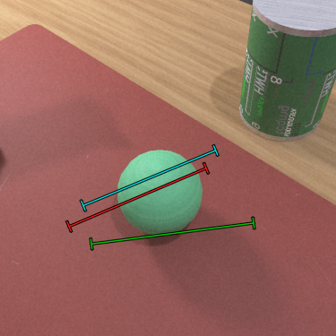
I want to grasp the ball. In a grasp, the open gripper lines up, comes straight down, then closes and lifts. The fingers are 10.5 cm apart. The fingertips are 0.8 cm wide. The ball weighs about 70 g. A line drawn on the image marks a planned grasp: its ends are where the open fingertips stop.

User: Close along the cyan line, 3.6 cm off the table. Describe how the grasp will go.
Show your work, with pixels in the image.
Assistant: Open fingertips: [83, 205] and [215, 150]
Way in: clear.
The fingers overlap it by 2.3 cm from their tips.
Width at the pads: 5.6 cm
Once gripped, the pads press on it about 20° from head-on.
Weight: about 70 g
Center of mass: [160, 192], 1.1 cm horizontally from the middle of where it's gripped
The pads can hold that.
Answer: It's held firmly, and lifts cleanly.
